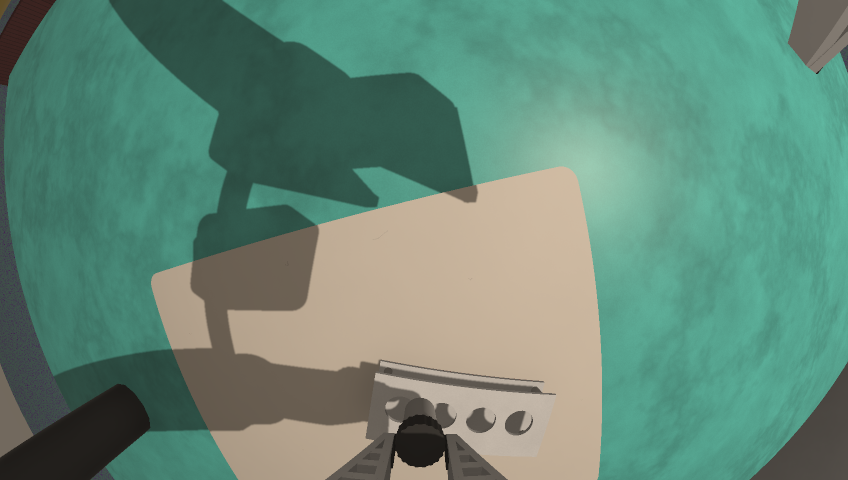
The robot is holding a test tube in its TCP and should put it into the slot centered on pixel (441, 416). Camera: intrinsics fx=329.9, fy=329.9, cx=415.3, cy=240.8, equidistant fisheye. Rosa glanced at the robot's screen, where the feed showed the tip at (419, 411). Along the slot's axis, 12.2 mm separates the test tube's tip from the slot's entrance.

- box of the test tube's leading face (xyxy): [406, 398, 433, 423]
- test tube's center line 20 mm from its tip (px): (419, 423)
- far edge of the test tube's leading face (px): (420, 423)
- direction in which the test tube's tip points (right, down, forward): [0.01, 0.21, 0.98]
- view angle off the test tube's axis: 17.3°
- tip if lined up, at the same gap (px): (442, 426)
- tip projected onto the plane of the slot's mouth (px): (420, 401)
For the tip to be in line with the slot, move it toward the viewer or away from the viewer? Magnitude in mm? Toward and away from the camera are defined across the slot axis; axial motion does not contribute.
away, 10.1 mm
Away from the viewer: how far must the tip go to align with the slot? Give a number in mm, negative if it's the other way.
10.1
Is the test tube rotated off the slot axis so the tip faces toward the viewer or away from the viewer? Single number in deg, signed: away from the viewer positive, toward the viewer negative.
9.7
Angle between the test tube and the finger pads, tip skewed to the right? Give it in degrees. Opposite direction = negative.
-0.8
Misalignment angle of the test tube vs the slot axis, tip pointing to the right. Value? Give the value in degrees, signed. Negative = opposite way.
-1.4
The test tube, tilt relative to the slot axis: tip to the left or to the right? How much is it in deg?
left, 1.4°
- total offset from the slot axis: 15.1 mm
